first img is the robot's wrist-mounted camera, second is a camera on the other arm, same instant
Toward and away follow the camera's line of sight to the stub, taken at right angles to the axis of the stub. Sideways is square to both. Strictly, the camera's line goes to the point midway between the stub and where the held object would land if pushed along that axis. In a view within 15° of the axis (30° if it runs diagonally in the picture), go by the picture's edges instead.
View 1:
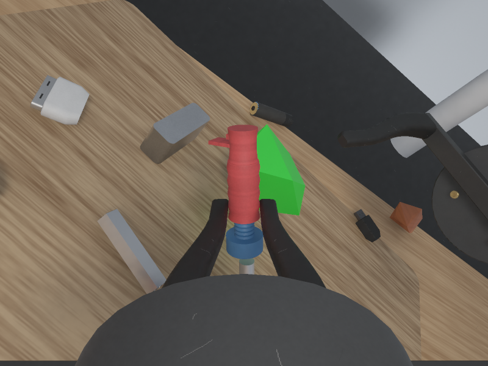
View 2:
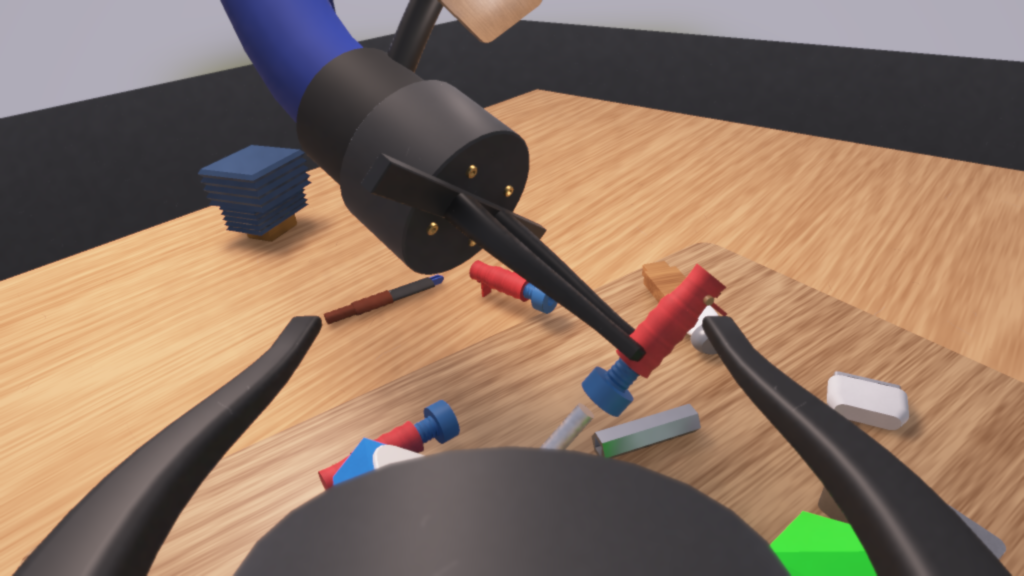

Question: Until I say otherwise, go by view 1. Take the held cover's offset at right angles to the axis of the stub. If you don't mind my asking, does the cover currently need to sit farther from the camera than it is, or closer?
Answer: closer
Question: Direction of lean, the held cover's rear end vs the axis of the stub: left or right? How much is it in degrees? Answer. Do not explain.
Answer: 1° left
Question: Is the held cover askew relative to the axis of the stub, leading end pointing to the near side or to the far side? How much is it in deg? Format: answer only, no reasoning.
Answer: 0°
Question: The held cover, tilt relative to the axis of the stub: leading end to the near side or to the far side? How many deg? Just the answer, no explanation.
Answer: 0°
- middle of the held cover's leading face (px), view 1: [244, 248]
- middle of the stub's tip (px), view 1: [246, 260]
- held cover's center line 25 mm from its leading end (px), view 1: [243, 202]
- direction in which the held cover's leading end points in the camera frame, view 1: [0.01, 0.93, 0.37]
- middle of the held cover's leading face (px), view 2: [599, 399]
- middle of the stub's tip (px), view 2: [586, 410]
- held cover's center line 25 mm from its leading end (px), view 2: [644, 349]
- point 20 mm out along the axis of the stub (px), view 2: [621, 370]
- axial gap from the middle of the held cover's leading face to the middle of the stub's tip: 6.3 mm
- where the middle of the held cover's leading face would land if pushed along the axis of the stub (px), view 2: [588, 411]
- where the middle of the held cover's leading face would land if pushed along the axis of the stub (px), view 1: [244, 259]
